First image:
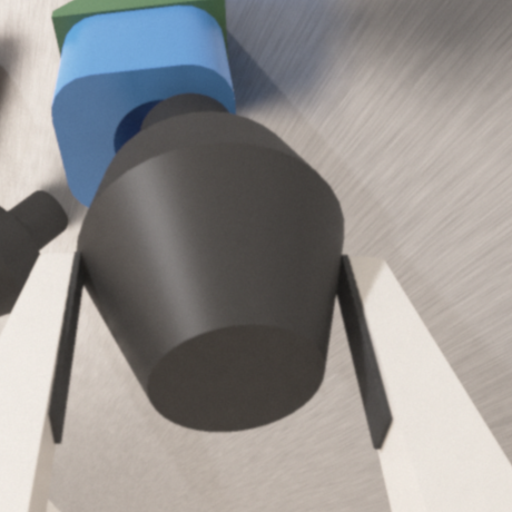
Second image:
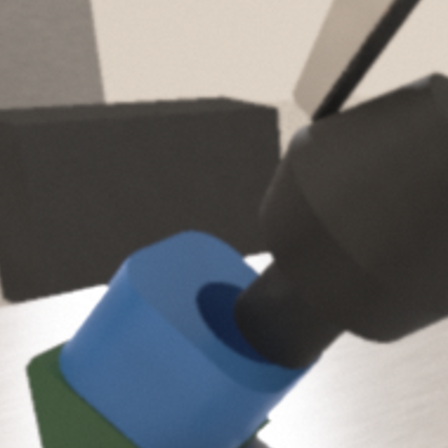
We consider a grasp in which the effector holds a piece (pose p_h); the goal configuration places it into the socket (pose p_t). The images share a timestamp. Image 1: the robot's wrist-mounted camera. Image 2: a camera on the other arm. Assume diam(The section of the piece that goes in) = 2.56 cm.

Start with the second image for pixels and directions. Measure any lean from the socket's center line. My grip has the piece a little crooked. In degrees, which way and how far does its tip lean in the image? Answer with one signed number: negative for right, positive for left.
4°
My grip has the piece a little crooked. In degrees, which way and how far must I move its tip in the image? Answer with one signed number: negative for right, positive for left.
-4°
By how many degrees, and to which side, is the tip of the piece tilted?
4° to the left
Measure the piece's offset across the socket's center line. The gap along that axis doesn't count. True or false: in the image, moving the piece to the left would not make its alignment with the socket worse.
True
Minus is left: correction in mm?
-6.8 mm
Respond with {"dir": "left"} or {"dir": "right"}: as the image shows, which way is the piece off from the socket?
{"dir": "right"}
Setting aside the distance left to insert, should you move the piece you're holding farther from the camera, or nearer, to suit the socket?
Nearer
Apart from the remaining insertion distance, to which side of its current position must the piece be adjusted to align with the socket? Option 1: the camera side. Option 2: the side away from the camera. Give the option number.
1
